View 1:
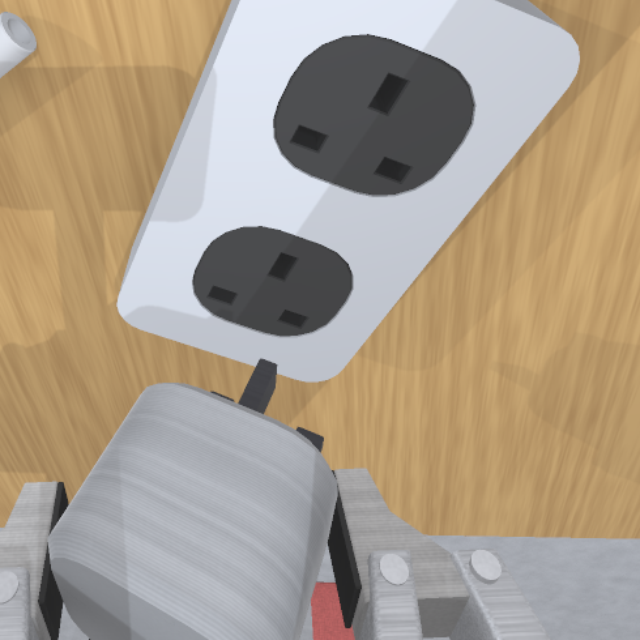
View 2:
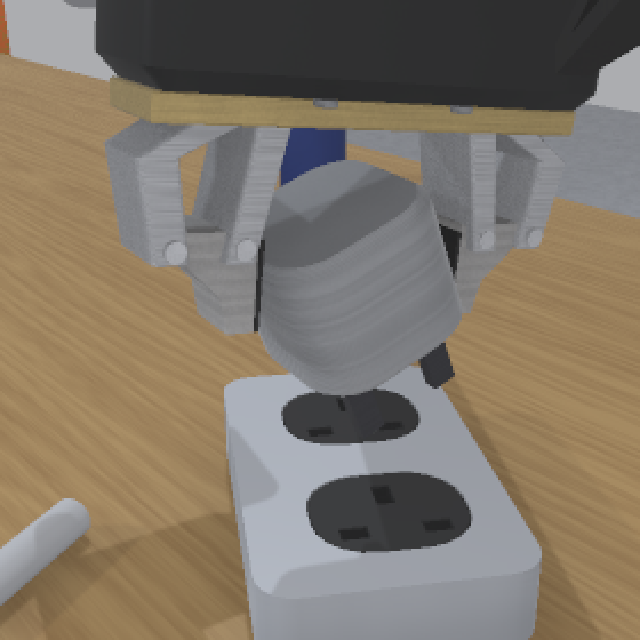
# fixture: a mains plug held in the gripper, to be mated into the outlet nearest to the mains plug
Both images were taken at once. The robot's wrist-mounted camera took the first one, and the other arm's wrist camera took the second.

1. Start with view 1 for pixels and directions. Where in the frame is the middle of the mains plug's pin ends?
(267, 392)
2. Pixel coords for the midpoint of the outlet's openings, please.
(271, 285)
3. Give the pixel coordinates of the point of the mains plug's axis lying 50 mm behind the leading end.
(159, 629)
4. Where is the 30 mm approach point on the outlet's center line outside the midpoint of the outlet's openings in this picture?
(273, 375)
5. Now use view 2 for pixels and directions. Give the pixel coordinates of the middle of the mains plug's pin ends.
(384, 389)
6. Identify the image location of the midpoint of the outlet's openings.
(388, 509)
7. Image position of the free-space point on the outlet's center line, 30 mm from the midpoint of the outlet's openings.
(390, 408)
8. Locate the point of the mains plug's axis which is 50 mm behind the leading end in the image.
(323, 221)
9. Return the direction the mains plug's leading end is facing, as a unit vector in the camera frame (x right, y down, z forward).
[0.29, 0.76, 0.58]
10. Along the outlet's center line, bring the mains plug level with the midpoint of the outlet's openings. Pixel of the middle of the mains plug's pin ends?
(382, 509)
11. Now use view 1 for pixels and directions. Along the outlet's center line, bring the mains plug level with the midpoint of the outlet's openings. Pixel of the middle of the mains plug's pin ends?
(266, 283)
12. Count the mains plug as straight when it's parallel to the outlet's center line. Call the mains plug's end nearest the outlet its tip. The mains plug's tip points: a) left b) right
b
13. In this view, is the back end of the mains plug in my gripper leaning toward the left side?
Yes
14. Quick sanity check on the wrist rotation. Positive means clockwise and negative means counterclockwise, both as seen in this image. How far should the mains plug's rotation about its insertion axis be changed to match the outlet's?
21°
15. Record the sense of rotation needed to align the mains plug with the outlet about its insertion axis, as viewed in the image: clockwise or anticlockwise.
clockwise
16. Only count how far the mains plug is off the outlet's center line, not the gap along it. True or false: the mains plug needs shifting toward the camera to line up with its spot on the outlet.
False
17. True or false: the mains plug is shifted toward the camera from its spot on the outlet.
True
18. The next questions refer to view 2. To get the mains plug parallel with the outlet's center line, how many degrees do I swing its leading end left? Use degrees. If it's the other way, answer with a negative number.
16
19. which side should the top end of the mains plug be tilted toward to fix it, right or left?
right
